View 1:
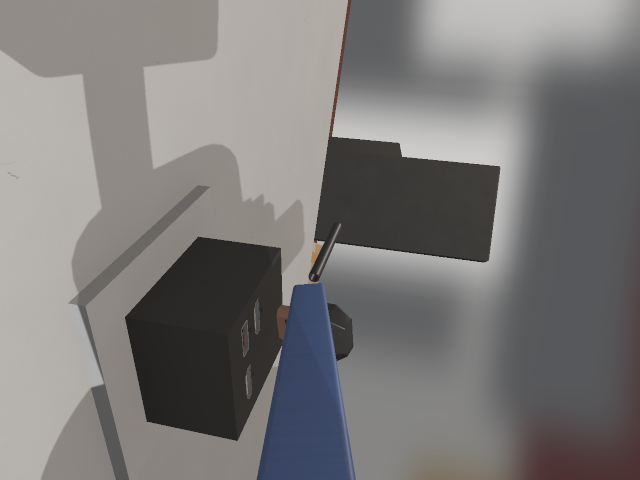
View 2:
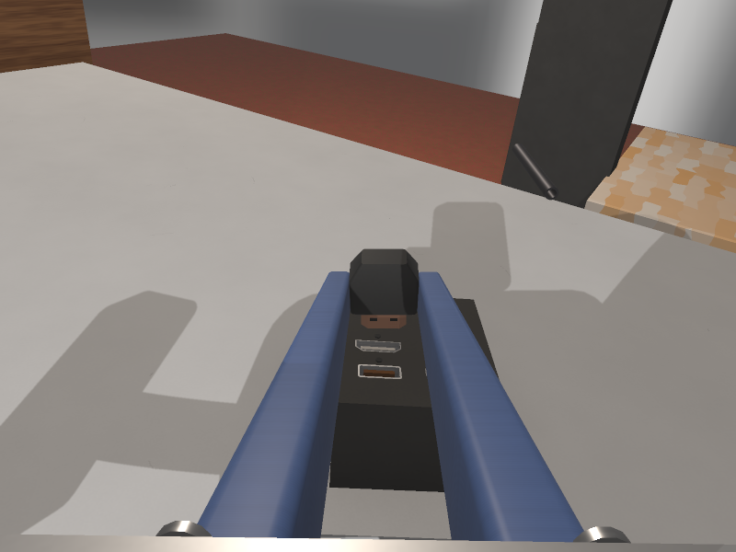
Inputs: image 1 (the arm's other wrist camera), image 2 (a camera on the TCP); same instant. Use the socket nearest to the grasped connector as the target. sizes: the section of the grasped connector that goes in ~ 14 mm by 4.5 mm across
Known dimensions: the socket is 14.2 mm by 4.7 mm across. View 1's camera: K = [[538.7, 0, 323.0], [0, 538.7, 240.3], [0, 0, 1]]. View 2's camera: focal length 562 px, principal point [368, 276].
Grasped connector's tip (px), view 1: [280, 323]
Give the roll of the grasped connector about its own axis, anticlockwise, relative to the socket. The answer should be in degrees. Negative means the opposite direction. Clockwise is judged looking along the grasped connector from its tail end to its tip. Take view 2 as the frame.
-2
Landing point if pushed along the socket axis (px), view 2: [380, 346]
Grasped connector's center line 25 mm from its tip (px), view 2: [384, 263]
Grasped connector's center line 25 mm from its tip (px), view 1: [342, 336]
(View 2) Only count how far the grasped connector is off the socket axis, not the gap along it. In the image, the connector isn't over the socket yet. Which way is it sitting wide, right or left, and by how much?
Right, 0.8 mm
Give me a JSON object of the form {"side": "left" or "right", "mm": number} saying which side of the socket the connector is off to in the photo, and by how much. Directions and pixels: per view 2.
{"side": "right", "mm": 0.8}
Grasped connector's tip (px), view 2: [383, 323]
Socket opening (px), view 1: [256, 318]
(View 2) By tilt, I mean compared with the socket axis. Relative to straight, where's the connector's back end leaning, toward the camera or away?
It's leaning toward the camera.
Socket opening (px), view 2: [378, 346]
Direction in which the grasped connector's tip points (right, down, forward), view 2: [0.01, 0.74, 0.67]
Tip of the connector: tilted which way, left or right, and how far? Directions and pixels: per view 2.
5° to the right
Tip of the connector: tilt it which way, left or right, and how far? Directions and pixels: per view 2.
5° to the left
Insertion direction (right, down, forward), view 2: [-0.09, 0.85, 0.52]
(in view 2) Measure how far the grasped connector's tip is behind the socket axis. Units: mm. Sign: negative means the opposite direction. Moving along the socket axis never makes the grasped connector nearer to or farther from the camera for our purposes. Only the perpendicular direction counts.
0.1
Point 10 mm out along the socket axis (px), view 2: [381, 321]
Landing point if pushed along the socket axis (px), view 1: [256, 319]
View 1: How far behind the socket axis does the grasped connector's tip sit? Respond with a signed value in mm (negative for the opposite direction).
0.5
